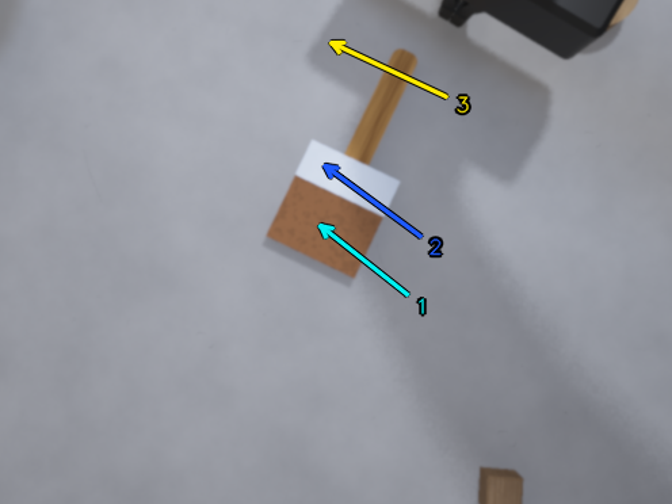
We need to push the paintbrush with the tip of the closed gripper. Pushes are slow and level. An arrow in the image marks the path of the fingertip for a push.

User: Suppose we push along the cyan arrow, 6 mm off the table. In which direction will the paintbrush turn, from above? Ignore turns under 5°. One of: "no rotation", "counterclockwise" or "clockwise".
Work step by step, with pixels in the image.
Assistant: The push goes from (407, 294) to (320, 226).
In the image, it goes mostly left.
The center of mass is at (348, 176).
The push's line passes below the center of mass.
Pushing left, below the center of mass, turns it clockwise.
Answer: clockwise
